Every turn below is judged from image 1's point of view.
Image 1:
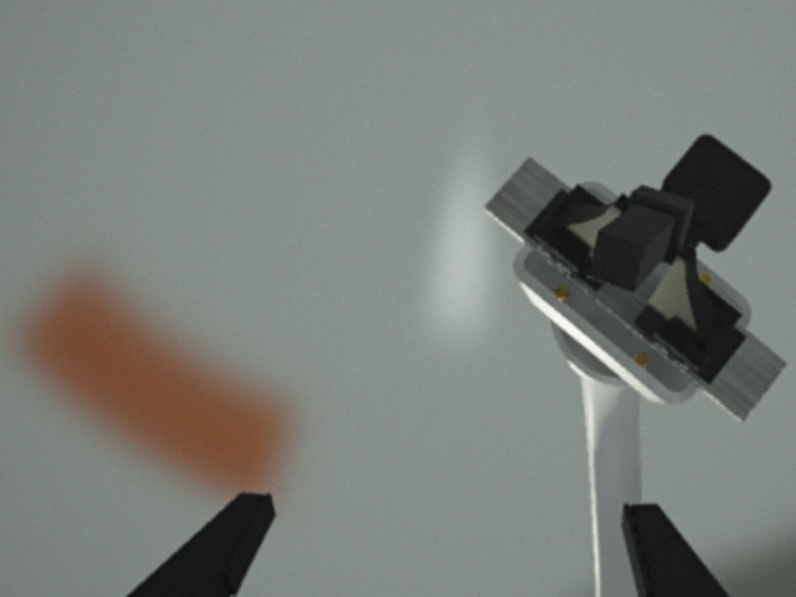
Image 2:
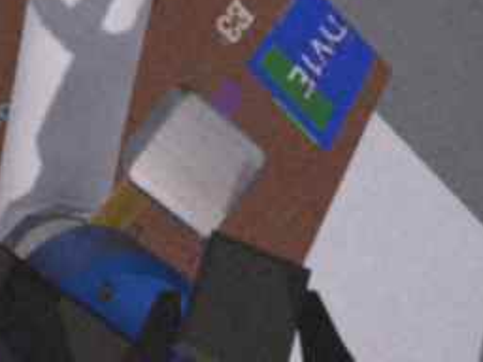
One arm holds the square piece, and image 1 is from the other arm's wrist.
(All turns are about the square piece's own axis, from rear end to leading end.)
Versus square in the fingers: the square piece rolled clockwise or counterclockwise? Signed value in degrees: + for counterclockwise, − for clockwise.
20
